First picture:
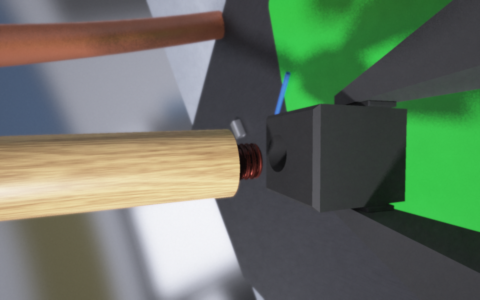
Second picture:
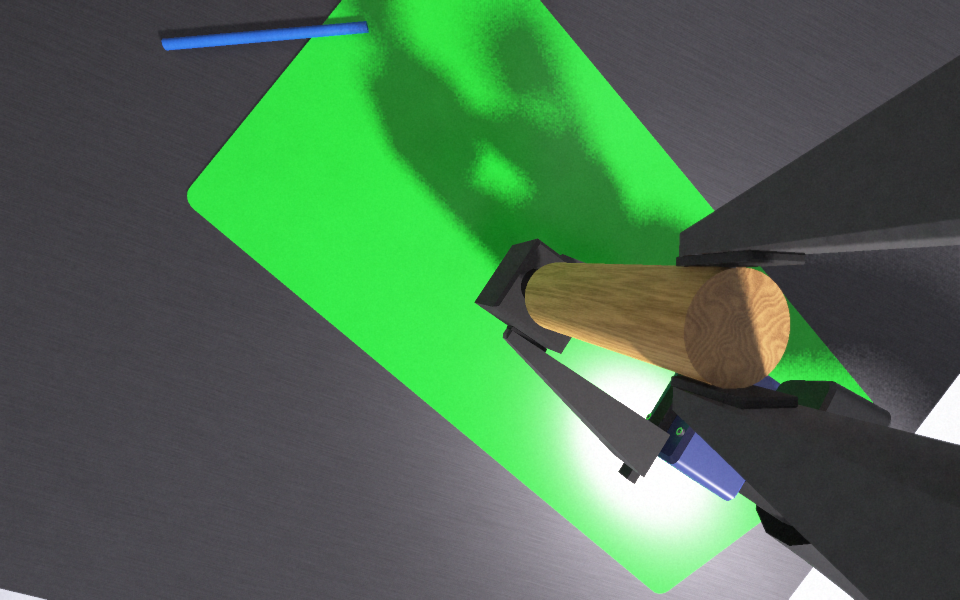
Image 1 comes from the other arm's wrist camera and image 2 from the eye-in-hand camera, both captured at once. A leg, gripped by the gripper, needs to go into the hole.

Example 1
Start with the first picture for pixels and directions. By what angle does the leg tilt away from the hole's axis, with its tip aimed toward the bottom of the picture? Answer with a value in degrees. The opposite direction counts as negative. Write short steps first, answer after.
Tip at [255, 160]
50 mm back along its center line: [130, 169]
If it were straight, that would be at [130, 165]
The difference has a component of 4.0 px toward the bottom of the picture
At about 2.74 px/mm, that's 4.0 / 2.74 = 1.5 mm
Its back end leans asin(1.5 / 50) = 2° that way, so its tip points toward the top of the picture
Answer: -2

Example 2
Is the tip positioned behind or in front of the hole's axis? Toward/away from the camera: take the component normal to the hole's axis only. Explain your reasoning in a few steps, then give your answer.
The first picture: tip at [255, 160], hole at [276, 153]
The second picture: tip at [546, 294], hole at [538, 286]
Let g be the gap along the axis, d the offset away from the first picture's camera, and s the offset downward in the first picture
s ≈ 3.2 mm
In the first picture it looks 9.3 mm out along the axis: 0.88 g + 0.48 d - 0.01 s = 9.3
In the second picture it looks 3.5 mm out along the axis: 0.33 g - 0.83 d - 0.44 s = 3.5
Solving: g = 11.4 mm, d = -1.4 mm
Answer: In front

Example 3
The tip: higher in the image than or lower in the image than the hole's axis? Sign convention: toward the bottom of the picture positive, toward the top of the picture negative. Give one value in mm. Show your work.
Tip at [255, 160], hole at [276, 153]
Gap along the axis ≈ 11.4 mm
Pushed straight in, it lands at [278, 160]
Its miss has a component of 6.9 px toward the bottom of the picture
Scale that way ≈ 2.18 px/mm
Offset = 6.9 / 2.18 = 3.2 mm
Answer: +3.2
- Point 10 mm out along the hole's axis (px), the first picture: [256, 153]
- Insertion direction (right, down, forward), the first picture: [0.94, -0.02, 0.34]
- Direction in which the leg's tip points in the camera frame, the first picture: [0.94, -0.05, 0.35]
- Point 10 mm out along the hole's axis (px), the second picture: [546, 286]
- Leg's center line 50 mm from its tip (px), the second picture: [598, 303]
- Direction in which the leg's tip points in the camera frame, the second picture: [-0.21, -0.08, 0.98]
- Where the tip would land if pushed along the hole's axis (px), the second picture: [538, 293]
